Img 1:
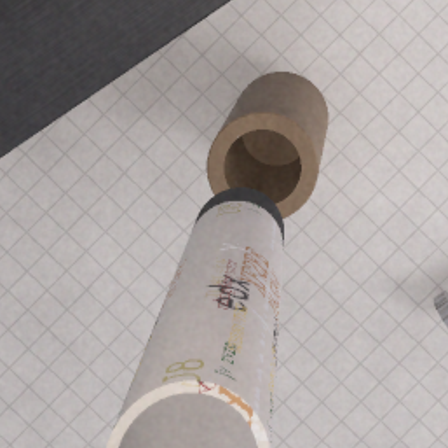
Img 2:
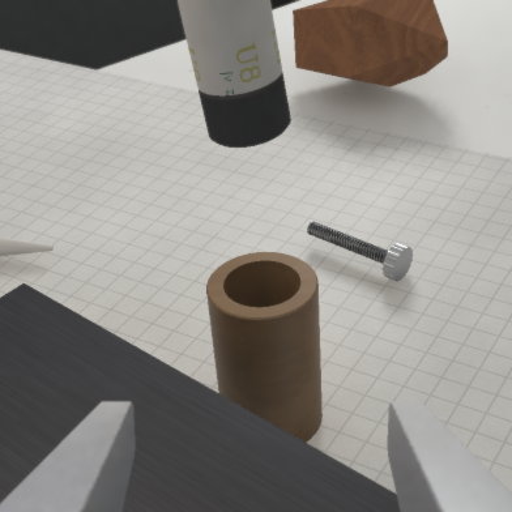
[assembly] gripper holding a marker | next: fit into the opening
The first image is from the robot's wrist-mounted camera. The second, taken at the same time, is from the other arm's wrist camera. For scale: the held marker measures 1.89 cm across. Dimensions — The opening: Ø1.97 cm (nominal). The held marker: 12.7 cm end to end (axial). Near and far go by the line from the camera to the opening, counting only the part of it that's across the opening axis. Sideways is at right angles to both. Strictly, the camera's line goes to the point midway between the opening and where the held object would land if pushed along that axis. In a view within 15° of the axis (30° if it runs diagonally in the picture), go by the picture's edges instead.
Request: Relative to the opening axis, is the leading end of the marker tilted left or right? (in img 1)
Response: left

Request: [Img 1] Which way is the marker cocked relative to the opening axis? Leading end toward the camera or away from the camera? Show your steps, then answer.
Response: Leading end at [239, 231]
50 mm back along its center line: [220, 316]
If it were straight, that would be at [195, 348]
The difference has a component of 37.9 px toward the camera
At about 6.14 px/mm, that's 37.9 / 6.14 = 6.2 mm
Its rear end leans asin(6.2 / 50) = 7° that way, so its leading end points away from the camera
Answer: away

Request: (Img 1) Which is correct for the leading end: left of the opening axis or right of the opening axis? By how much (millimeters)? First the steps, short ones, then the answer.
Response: Leading end at [239, 231], opening at [262, 167]
Gap along the axis ≈ 42.9 mm
Pushed straight in, it lands at [263, 168]
Its miss has a component of 1.1 px right
Scale that way ≈ 3.95 px/mm
Offset = 1.1 / 3.95 = 0.3 mm
Answer: 0.3 mm right
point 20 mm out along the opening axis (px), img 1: [252, 194]
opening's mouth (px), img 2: [262, 283]
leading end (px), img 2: [250, 130]
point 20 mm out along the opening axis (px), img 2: [257, 216]
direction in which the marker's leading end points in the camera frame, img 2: [0.18, 0.78, 0.60]
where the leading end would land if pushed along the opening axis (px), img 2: [262, 282]
